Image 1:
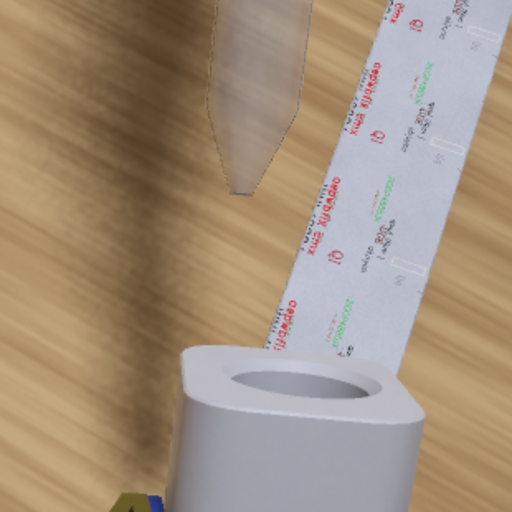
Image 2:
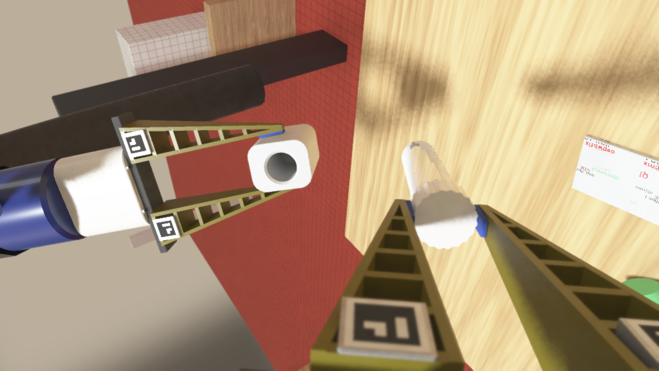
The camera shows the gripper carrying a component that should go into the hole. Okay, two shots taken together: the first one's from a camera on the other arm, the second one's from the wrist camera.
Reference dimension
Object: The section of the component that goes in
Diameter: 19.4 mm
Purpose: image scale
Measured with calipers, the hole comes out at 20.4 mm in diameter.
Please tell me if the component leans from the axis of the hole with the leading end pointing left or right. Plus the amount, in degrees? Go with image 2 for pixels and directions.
0 degrees
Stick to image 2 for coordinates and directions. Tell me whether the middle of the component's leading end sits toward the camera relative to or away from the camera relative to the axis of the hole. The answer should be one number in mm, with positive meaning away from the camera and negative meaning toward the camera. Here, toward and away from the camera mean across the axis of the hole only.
-29.4
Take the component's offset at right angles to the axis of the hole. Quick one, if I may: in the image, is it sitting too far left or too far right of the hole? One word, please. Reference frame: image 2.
right
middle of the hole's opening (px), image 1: [300, 377]
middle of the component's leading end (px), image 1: [241, 194]
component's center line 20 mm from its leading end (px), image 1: [253, 96]
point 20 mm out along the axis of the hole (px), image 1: [320, 242]
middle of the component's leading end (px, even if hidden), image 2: [415, 149]
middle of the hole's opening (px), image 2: [281, 167]
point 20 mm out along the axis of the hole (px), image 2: [276, 177]
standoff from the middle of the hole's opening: 18.8 mm
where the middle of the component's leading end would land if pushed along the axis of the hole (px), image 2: [412, 142]
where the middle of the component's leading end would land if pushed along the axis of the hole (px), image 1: [230, 281]
